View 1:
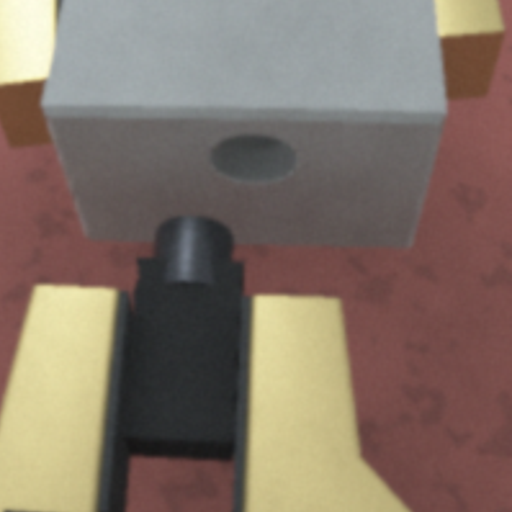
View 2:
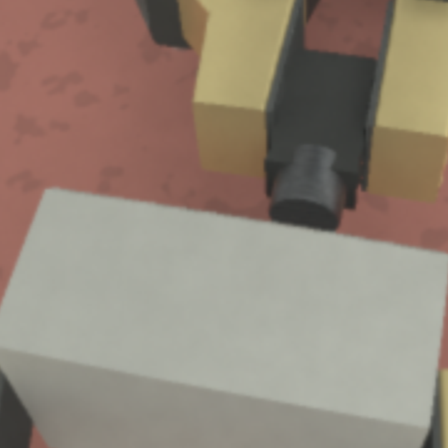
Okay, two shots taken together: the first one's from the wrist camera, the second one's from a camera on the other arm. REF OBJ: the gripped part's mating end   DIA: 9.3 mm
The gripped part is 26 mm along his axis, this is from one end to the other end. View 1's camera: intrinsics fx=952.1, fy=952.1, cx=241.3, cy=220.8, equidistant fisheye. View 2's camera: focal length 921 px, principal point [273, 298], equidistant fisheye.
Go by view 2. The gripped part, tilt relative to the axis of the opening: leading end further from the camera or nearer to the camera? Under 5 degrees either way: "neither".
neither

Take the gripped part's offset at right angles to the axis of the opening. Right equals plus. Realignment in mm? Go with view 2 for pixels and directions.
-7 mm

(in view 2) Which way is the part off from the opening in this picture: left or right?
right

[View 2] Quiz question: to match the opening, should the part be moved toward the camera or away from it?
Toward it

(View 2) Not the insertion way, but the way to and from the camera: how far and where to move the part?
2 mm closer to the camera

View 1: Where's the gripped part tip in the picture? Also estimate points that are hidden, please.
[194, 234]

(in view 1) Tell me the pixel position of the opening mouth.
[253, 160]

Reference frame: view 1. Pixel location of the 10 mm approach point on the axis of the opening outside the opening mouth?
[250, 234]

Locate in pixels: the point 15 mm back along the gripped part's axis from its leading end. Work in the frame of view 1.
[185, 353]

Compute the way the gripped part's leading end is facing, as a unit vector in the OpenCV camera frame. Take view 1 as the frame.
[0.04, -0.87, 0.49]

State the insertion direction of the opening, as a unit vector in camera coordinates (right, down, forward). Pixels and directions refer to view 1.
[0.04, -0.87, 0.49]

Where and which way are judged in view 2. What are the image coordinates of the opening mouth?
[235, 255]

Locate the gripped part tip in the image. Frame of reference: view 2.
[303, 219]

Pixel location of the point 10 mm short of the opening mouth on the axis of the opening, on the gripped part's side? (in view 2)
[253, 188]

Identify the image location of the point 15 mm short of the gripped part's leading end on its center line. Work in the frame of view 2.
[323, 129]

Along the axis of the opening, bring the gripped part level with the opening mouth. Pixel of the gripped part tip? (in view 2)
[291, 277]

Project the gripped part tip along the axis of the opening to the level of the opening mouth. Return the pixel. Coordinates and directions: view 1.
[199, 172]
